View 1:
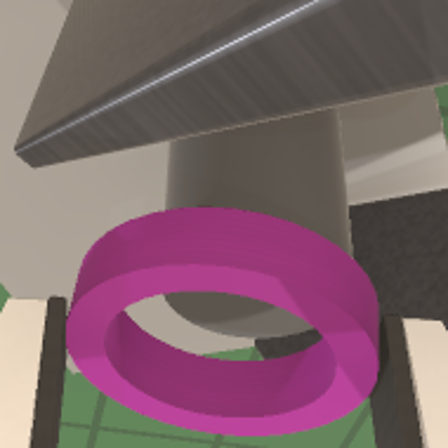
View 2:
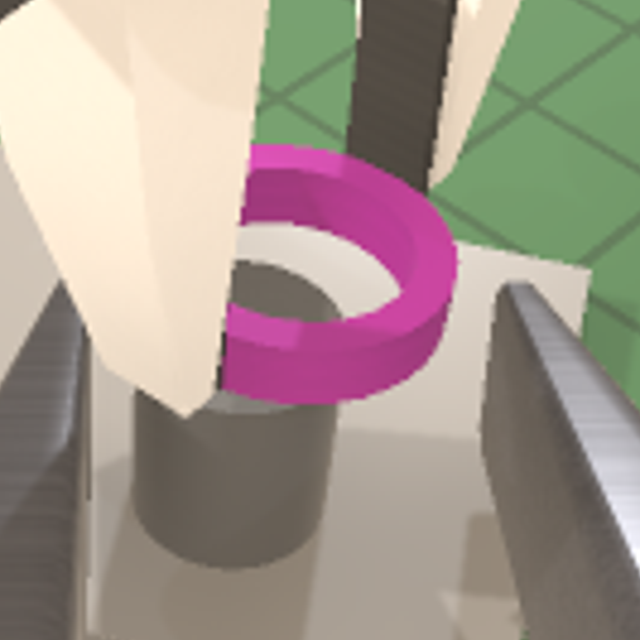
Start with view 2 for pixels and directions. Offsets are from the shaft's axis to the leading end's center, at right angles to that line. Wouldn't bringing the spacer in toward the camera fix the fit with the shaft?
Yes
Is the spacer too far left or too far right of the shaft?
right
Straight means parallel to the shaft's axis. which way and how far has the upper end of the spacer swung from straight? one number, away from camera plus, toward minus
+5°
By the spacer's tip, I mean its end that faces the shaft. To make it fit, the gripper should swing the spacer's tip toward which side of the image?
Right
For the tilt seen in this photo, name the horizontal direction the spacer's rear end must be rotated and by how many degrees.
Left, 2°
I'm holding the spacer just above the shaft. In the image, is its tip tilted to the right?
No
